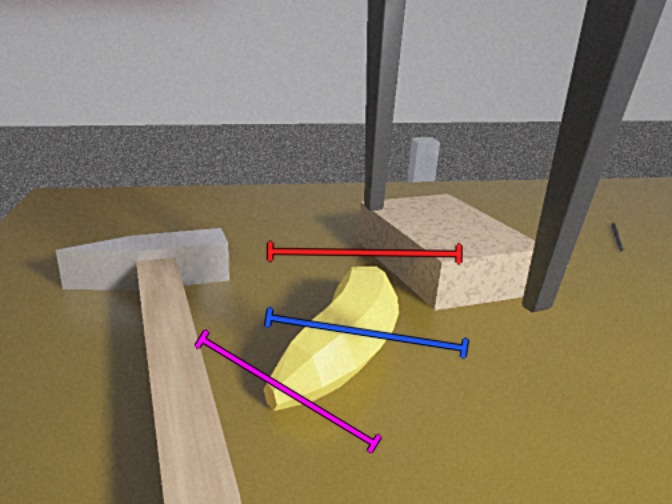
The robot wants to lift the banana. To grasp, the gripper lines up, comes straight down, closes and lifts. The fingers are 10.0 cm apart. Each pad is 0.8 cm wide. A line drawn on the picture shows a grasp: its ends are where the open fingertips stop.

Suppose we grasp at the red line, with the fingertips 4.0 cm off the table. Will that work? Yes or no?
No
